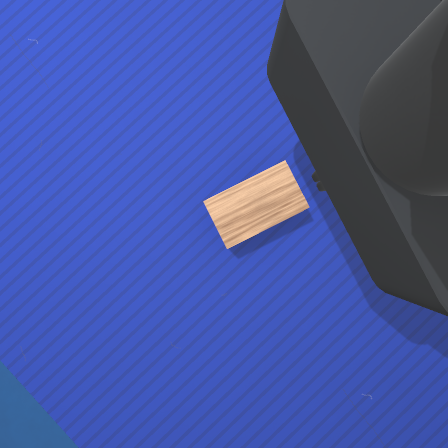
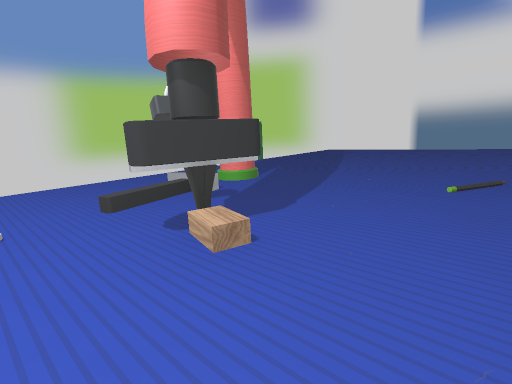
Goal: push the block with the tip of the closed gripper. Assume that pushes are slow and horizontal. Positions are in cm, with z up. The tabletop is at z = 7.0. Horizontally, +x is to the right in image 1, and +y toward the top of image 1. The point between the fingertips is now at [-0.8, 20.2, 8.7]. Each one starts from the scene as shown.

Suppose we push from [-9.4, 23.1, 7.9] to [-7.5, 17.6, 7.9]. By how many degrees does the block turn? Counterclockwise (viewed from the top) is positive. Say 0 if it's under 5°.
31

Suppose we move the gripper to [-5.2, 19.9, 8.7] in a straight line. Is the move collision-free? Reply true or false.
false

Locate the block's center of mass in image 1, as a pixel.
[254, 206]

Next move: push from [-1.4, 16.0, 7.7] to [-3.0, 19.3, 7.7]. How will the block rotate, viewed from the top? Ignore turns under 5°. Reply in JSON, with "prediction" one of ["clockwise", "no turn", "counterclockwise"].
{"prediction": "counterclockwise"}

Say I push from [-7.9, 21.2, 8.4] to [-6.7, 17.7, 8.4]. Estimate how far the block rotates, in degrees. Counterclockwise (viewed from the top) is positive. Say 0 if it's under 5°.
35

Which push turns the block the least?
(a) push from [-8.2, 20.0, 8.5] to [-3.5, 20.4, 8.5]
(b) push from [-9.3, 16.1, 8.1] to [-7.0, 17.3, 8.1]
(b)

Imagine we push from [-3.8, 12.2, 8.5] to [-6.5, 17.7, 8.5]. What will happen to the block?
It slides, and turns clockwise by about 30° (seen from above).

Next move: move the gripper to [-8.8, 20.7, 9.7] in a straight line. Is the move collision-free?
No.

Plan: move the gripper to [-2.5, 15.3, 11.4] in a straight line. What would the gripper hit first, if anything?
Nothing

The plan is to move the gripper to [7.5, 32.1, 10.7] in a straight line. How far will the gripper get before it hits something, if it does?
All the way
